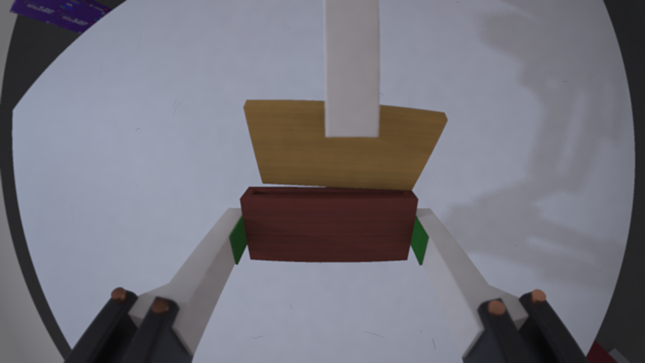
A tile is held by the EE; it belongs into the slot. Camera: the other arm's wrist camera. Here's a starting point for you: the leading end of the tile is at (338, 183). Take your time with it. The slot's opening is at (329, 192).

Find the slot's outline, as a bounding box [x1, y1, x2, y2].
[251, 189, 406, 194]
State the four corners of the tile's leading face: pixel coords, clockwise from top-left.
(263, 176), (410, 183), (411, 190), (262, 184)
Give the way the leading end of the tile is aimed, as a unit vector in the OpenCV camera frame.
[-0.03, 0.58, 0.81]
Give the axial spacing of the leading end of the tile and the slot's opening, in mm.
2.4 mm
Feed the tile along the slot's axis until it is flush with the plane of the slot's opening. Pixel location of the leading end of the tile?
(338, 189)
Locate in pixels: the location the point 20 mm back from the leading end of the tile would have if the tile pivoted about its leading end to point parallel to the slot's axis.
(339, 130)
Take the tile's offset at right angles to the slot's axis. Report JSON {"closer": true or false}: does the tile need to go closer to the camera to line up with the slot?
{"closer": true}
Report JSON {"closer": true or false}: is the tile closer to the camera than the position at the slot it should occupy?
{"closer": false}
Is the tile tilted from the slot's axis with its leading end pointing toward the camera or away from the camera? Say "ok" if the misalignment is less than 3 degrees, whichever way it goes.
away
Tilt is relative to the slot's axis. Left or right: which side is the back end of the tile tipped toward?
Right
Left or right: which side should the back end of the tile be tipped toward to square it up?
Left
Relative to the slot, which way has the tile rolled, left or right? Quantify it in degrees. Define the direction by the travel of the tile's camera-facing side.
0.0 degrees
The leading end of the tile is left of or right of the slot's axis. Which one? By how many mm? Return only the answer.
right, 3.5 mm
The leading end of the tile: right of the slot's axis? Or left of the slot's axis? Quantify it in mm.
right, 3.5 mm
